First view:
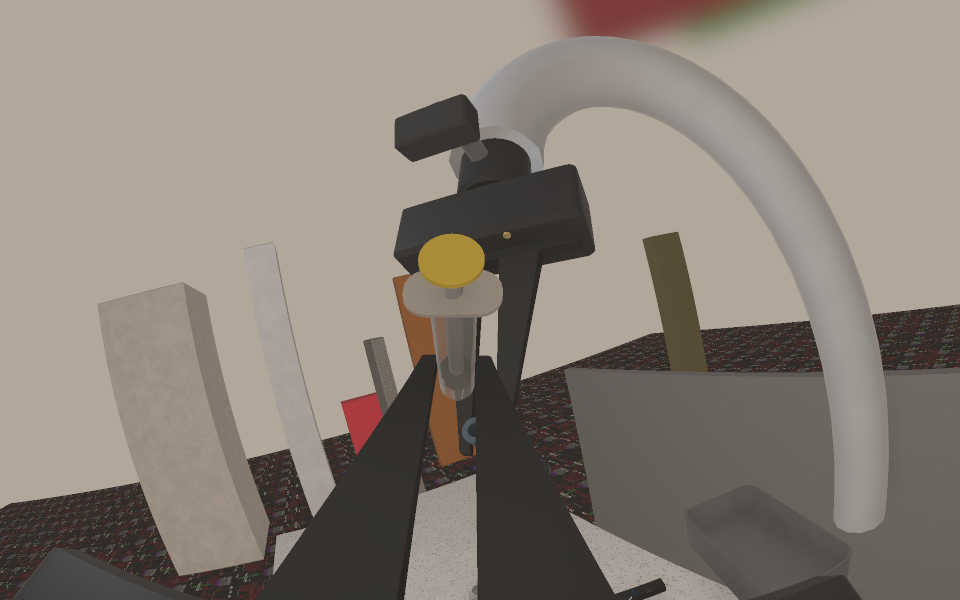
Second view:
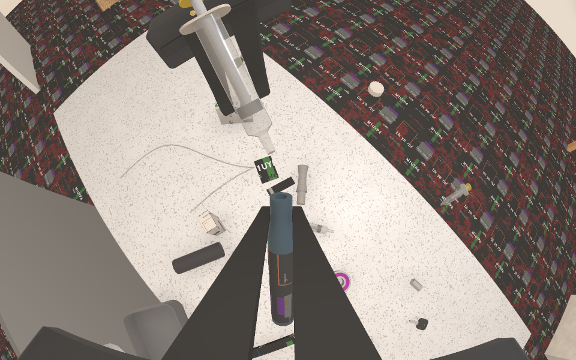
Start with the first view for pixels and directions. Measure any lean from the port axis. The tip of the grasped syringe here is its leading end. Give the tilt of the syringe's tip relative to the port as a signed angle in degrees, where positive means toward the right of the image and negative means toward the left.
-25°
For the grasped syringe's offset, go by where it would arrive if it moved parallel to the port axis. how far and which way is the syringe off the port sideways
5.0 mm right
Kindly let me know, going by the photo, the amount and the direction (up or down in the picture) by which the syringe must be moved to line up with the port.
Down, 6.7 mm
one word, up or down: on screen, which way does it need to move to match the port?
down
